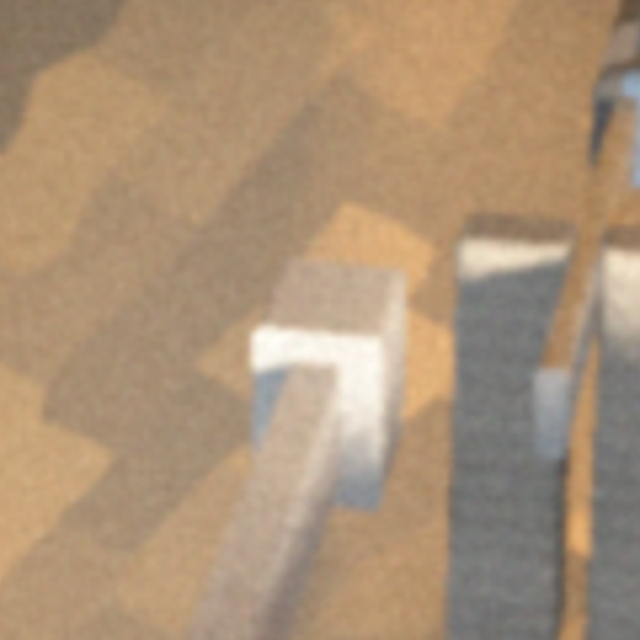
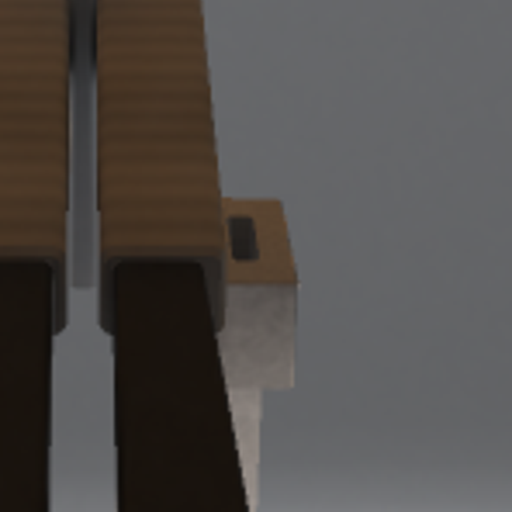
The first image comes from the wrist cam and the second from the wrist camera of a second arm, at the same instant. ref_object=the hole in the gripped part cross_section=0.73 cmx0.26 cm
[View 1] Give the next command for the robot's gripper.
Swing the gripped part's rear end 3 degrees to the near side, pivoting on its leading end. Move the gripped part 15.9 mm right. Then push it straight on.
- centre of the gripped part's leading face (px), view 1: (344, 344)
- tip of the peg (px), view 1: (551, 414)
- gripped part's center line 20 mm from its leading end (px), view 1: (294, 485)
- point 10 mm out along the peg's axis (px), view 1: (535, 477)
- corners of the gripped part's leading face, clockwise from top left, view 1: (284, 255), (406, 267), (404, 432), (284, 419)
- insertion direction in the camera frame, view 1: [0.26, -0.29, 0.92]
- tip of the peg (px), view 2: (83, 262)
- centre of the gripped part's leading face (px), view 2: (242, 238)
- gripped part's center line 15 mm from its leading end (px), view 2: (237, 374)
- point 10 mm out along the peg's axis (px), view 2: (83, 351)
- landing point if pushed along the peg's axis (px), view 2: (243, 232)
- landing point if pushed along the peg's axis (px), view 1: (346, 341)

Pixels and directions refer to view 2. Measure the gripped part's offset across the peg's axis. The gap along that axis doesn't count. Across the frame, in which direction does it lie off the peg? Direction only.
right

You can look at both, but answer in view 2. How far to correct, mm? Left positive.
15.1 mm
